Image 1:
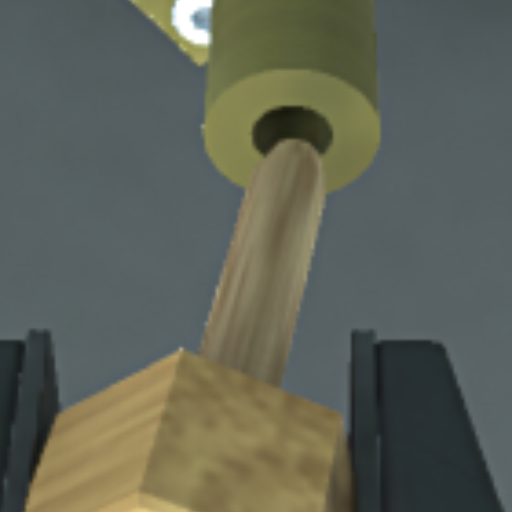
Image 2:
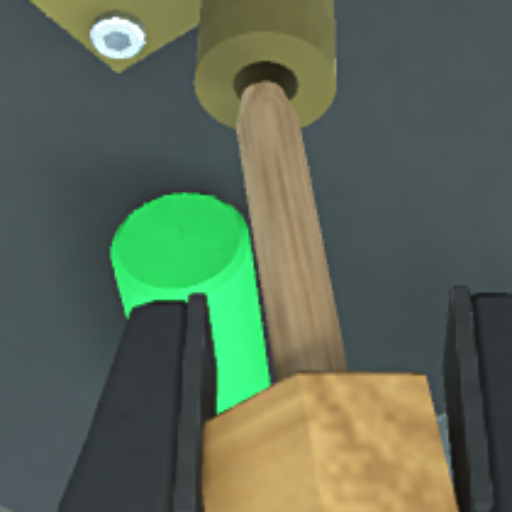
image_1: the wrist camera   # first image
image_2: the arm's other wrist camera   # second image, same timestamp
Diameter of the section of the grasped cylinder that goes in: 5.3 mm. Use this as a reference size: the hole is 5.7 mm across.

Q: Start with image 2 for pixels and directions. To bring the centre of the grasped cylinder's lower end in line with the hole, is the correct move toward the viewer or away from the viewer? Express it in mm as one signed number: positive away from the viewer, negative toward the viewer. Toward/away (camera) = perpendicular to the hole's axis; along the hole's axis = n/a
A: 0.6
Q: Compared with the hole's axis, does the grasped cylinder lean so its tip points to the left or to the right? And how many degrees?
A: 9 degrees left
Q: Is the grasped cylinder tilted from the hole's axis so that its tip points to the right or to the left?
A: left
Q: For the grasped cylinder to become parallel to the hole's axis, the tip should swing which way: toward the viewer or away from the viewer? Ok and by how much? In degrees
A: 7 degrees away
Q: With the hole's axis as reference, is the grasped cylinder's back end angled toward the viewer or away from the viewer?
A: away
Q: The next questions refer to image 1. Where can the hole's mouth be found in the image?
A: (291, 135)
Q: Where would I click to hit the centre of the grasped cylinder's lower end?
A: (295, 159)
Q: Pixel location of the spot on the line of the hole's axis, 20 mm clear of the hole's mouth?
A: (290, 353)
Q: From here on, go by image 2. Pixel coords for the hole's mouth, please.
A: (265, 85)
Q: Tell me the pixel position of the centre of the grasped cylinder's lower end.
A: (262, 95)
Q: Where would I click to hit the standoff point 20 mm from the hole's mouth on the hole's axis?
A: (260, 266)
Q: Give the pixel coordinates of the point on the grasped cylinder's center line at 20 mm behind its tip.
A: (298, 297)
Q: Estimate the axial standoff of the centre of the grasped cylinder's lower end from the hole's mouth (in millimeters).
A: 1.8
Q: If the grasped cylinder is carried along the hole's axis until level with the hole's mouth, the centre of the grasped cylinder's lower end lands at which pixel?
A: (262, 80)
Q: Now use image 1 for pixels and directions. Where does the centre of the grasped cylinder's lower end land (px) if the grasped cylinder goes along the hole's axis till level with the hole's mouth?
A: (295, 141)
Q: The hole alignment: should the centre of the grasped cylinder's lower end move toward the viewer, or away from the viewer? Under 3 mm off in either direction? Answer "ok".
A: ok
